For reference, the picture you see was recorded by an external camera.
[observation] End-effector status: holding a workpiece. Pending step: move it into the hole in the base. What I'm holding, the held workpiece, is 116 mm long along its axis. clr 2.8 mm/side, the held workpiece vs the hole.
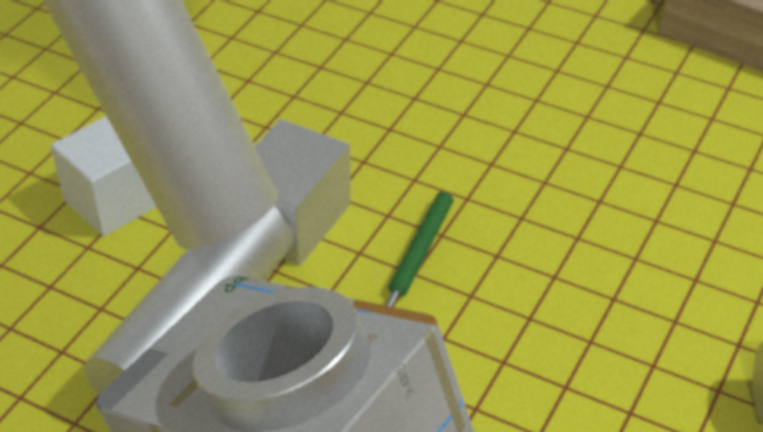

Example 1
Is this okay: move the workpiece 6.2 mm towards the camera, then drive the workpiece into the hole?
Not yet. That move goes the wrong way. Swing the workpiece's rear end 4° right and 9° towards the camera, pivoting on its tip. Move the workpiece 6.2 mm away from the camera. Then guide it straight in.
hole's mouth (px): (273, 340)
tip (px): (227, 217)
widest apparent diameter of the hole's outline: 125 px
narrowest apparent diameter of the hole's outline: 69 px
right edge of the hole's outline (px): (330, 315)
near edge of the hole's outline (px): (288, 373)
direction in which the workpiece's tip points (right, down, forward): [0.40, 0.80, 0.44]
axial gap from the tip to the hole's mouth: 39.1 mm
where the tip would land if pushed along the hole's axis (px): (285, 350)
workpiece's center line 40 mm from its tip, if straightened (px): (156, 56)
